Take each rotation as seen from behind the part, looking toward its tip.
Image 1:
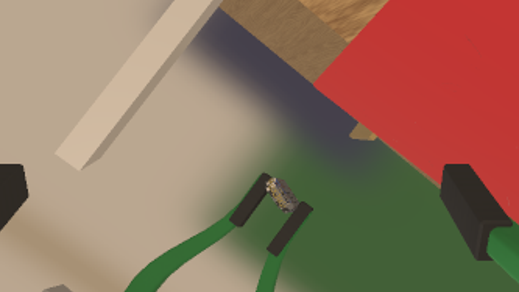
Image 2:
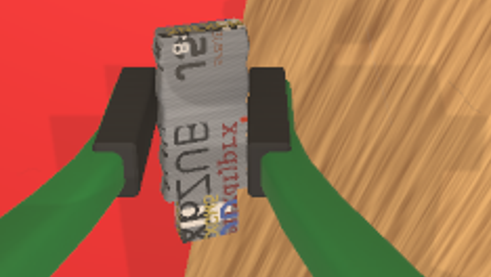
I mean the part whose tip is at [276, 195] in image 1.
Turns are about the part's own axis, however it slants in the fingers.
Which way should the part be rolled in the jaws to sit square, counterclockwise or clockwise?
Clockwise

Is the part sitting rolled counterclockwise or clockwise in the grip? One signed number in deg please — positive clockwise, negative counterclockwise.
-20
